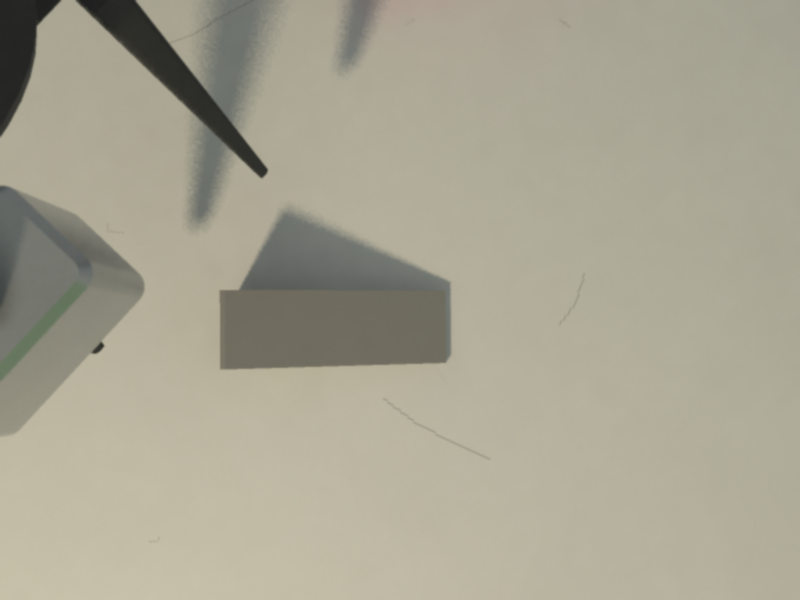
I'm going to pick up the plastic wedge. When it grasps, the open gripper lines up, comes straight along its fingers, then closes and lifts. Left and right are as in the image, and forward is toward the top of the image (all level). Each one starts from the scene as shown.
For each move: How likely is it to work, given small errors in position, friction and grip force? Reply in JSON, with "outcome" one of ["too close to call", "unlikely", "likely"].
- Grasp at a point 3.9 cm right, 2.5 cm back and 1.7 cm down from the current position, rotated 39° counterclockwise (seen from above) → {"outcome": "too close to call"}
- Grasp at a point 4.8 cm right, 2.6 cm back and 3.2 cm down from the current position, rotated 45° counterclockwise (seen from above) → {"outcome": "likely"}
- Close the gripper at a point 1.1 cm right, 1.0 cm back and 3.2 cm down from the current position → {"outcome": "unlikely"}
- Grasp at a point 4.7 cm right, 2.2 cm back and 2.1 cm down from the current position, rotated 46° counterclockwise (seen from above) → {"outcome": "likely"}
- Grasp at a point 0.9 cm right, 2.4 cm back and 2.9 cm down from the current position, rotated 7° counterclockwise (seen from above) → {"outcome": "unlikely"}
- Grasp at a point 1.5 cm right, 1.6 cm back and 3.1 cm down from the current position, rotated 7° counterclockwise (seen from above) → {"outcome": "unlikely"}
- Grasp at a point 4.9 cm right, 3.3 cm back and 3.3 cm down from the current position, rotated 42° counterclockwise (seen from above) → {"outcome": "likely"}
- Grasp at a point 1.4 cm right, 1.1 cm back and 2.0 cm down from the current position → {"outcome": "unlikely"}
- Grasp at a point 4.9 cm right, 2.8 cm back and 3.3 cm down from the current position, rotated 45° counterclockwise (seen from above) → {"outcome": "likely"}
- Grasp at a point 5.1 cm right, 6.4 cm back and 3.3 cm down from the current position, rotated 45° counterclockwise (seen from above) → {"outcome": "unlikely"}
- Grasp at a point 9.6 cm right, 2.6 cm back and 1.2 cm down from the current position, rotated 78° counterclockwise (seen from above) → {"outcome": "unlikely"}
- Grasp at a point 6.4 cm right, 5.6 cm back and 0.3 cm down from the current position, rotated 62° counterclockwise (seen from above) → {"outcome": "unlikely"}
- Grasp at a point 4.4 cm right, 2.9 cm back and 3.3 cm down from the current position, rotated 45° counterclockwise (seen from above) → {"outcome": "likely"}
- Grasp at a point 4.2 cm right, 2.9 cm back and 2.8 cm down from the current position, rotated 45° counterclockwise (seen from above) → {"outcome": "likely"}
